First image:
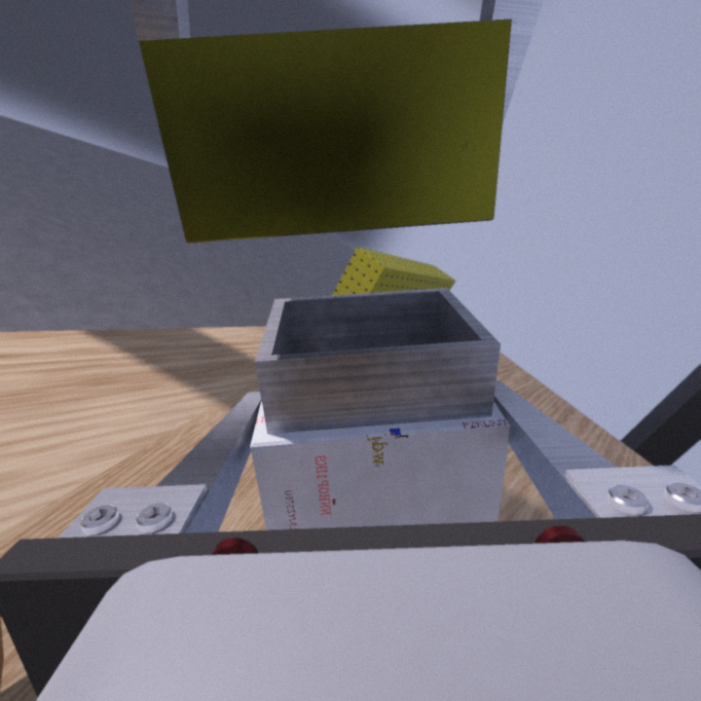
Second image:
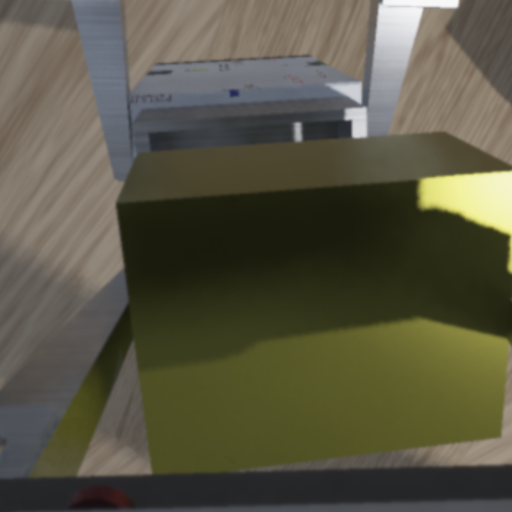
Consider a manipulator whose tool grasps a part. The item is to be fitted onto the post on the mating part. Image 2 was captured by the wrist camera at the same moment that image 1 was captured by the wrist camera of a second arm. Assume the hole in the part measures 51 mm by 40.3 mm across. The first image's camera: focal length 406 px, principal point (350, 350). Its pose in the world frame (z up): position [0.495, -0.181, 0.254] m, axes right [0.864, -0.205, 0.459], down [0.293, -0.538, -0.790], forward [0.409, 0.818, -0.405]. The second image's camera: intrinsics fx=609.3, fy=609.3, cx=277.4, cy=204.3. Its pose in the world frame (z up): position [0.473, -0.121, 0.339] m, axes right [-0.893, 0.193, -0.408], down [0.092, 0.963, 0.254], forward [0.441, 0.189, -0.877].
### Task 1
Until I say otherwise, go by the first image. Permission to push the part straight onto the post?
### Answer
Not yet. Move the part 6.3 mm right and 3.1 mm to the near side. Then slide it straight on.

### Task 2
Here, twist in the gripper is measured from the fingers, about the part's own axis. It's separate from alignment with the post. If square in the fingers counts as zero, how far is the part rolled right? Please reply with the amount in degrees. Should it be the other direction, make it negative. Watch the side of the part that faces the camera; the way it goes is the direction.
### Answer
0

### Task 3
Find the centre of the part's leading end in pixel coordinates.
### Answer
(337, 215)

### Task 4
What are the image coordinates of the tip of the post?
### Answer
(368, 317)

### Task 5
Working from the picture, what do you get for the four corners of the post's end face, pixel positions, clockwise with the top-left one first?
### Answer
(274, 299), (447, 288), (500, 343), (254, 361)

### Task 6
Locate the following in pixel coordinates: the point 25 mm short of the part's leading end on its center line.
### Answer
(327, 83)

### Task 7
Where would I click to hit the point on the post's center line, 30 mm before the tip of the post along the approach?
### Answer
(365, 184)

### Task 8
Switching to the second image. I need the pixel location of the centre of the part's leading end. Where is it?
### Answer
(298, 255)

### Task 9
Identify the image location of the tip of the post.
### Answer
(256, 201)

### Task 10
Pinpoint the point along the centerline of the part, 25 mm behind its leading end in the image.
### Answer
(324, 320)

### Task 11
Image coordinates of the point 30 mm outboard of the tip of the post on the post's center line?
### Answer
(268, 254)

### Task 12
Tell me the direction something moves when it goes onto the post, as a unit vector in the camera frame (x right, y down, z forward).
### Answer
[-0.10, -0.31, 0.95]

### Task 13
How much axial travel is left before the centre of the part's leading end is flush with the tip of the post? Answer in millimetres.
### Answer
23.6 mm

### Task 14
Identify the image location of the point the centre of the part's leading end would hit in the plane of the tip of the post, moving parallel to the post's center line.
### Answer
(284, 214)

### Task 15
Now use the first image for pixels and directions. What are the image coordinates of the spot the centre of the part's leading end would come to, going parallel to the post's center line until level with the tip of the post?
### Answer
(343, 314)
